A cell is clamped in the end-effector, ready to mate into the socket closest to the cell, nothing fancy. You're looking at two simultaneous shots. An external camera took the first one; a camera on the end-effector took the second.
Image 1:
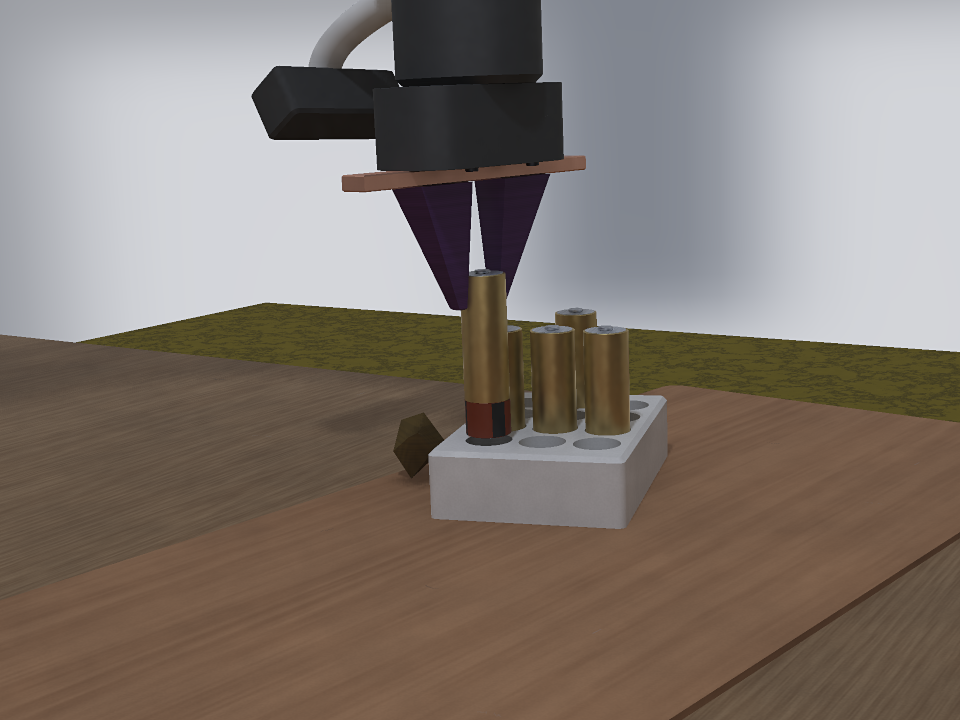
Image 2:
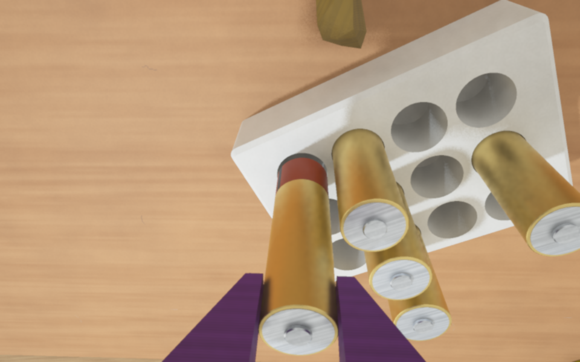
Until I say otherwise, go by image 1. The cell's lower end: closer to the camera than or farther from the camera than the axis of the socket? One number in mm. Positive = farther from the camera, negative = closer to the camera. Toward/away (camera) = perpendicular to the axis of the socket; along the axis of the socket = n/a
0.1
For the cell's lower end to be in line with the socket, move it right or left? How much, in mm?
0.0 mm
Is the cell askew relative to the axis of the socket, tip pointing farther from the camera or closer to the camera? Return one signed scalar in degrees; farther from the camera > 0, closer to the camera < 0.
0
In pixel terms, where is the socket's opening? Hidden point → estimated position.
(489, 439)
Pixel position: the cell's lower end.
(488, 433)
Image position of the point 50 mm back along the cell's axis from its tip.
(483, 310)
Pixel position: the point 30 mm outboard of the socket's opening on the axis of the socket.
(486, 366)
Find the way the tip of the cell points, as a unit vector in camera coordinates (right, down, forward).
[0.04, 0.98, 0.19]
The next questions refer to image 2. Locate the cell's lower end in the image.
(302, 178)
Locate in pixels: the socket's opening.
(302, 175)
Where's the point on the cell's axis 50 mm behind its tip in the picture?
(299, 282)
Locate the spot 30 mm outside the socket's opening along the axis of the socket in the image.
(300, 226)
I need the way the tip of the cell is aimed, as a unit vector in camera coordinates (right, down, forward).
[0.04, -0.54, 0.84]
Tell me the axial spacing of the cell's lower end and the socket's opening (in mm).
2.7 mm
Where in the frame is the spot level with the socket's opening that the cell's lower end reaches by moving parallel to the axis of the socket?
(302, 175)
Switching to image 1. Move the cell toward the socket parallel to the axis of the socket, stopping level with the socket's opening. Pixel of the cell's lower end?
(489, 439)
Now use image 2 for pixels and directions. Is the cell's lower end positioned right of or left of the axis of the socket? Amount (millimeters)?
Right, 0.1 mm
